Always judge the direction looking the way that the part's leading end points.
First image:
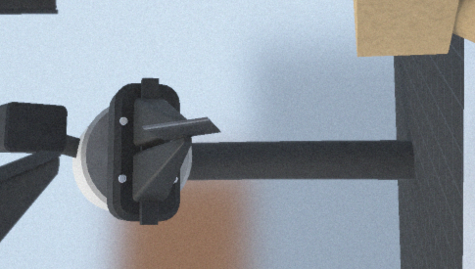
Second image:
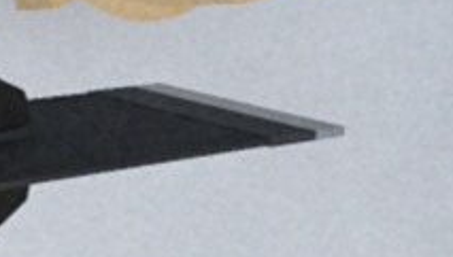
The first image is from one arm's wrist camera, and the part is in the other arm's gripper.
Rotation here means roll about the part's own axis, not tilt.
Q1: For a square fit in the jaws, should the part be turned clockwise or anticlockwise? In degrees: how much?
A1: 6.5° anticlockwise
